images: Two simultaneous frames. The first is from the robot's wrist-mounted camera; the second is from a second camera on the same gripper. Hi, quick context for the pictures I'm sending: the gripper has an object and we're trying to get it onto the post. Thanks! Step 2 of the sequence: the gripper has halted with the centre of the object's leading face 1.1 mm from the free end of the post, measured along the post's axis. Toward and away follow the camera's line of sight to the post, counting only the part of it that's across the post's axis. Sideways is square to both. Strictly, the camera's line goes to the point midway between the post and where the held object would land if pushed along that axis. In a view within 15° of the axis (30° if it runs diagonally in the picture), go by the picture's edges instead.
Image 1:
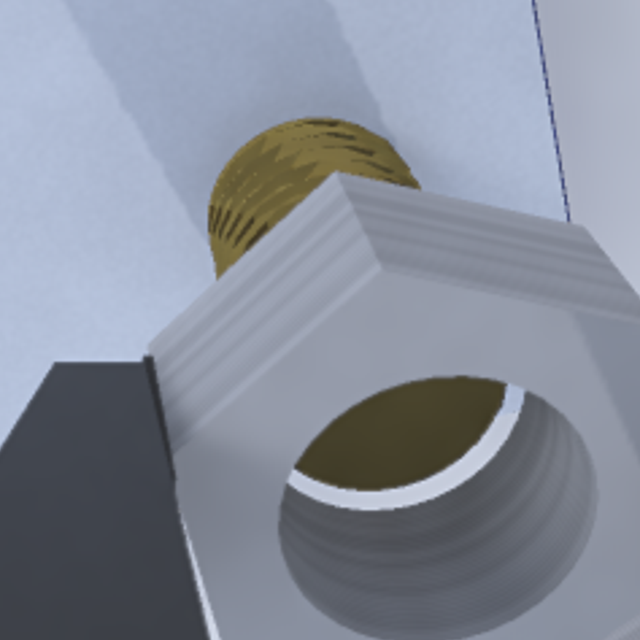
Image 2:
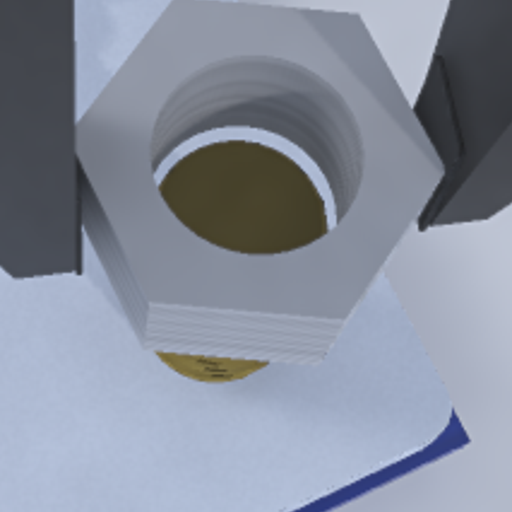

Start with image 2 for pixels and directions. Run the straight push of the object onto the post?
Yes. It's lined up and straight, so guide it straight on.
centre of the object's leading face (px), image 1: (385,392)
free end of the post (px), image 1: (381,386)
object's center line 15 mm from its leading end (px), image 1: (430,499)
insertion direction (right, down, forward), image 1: [0.00, -0.46, 0.89]
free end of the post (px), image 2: (239,220)
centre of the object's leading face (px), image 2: (240,215)
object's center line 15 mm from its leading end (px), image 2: (255,161)
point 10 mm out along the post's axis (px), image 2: (248,185)
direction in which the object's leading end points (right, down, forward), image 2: [-0.05, 0.29, 0.96]
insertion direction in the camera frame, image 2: [-0.05, 0.28, 0.96]
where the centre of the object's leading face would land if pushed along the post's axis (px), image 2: (239,219)
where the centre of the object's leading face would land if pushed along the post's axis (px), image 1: (382,385)

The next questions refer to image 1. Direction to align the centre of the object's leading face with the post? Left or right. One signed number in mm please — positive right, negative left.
-0.1
